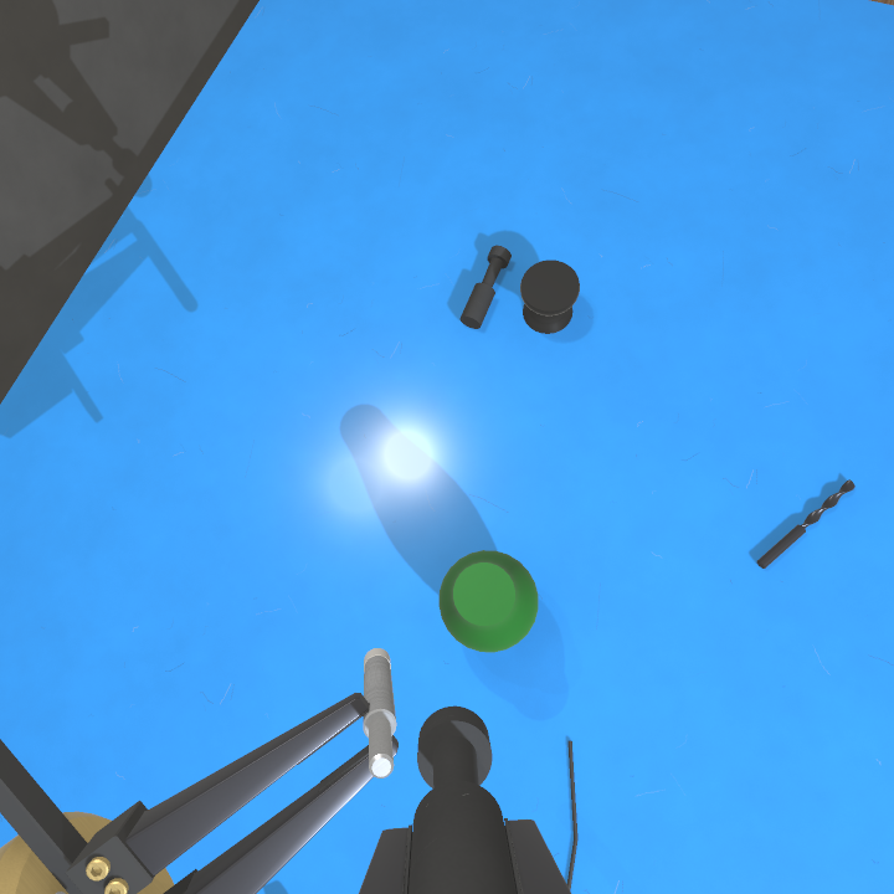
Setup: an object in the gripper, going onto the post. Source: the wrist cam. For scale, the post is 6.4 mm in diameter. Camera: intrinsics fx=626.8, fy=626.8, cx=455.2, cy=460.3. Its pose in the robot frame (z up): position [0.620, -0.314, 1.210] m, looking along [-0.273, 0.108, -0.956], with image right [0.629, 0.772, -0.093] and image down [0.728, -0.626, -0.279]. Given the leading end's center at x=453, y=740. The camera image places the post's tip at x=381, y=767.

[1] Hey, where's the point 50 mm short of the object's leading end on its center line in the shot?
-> x=460, y=871
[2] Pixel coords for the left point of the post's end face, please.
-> x=372, y=769
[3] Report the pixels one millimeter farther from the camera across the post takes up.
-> 3.9
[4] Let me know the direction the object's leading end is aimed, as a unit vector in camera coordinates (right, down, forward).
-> [-0.03, -0.01, 1.00]
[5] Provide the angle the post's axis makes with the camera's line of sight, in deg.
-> 26°
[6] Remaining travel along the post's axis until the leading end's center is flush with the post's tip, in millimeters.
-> 3 mm
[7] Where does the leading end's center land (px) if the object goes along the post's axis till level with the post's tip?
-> x=452, y=735
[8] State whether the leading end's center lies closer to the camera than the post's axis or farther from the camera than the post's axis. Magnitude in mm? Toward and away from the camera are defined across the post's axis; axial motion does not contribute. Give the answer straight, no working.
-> closer, 4 mm
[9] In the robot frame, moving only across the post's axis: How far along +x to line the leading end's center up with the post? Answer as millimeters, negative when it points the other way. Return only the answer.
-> -5
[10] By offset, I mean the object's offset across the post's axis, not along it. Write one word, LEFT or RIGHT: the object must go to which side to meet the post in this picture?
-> LEFT
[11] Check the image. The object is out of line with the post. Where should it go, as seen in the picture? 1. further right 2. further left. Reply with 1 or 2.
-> 2
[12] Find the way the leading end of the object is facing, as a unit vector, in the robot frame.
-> [-0.30, 0.09, -0.95]
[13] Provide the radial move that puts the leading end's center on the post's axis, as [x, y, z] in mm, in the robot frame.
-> [-5.4, -18.7, 2.1]
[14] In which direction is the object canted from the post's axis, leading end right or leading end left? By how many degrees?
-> right, 6°
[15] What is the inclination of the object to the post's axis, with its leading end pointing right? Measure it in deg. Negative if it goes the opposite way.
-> 6
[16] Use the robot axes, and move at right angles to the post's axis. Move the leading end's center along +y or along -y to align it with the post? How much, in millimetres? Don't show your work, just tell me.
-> -y, 19 mm
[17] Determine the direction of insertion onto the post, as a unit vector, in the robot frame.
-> [-0.36, 0.00, -0.93]
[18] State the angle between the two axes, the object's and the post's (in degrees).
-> 6°
